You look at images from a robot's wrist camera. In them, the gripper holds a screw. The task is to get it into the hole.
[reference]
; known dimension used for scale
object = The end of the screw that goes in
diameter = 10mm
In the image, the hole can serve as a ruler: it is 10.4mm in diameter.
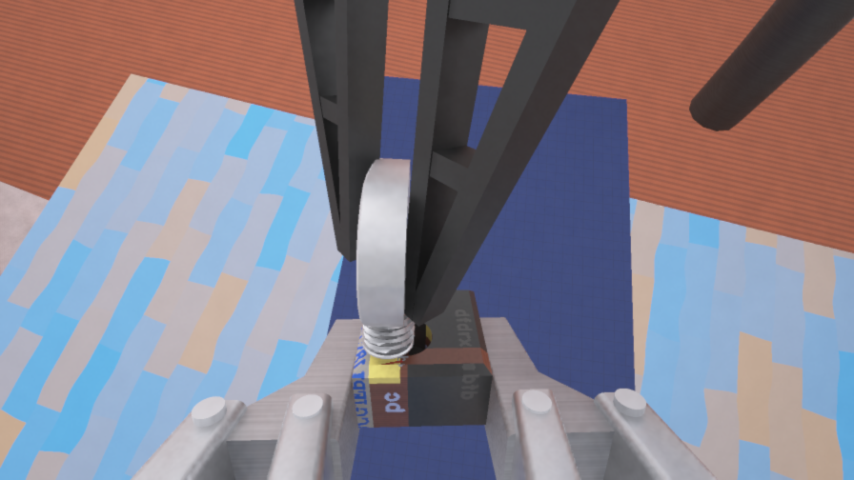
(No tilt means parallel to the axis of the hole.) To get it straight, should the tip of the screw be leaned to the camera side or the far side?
Lean it 6° to the far side.
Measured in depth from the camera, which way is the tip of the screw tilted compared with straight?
Toward the camera
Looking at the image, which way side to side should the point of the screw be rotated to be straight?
Right
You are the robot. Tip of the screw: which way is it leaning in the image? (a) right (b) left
b
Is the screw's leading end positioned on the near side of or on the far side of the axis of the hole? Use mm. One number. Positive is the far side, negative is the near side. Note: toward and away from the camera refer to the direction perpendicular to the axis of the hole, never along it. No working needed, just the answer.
-2.9
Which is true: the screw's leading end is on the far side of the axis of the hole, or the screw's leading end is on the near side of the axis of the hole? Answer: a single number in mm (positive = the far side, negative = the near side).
-2.9
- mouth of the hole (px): x=406, y=336
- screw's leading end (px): x=388, y=342
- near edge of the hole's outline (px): x=407, y=355
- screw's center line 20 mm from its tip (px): x=389, y=247
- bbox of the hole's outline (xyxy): [380, 318, 432, 355]
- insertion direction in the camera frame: [-0.01, 0.87, 0.49]
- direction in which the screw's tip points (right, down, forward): [-0.06, 0.92, 0.39]
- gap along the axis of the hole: 1.5 mm
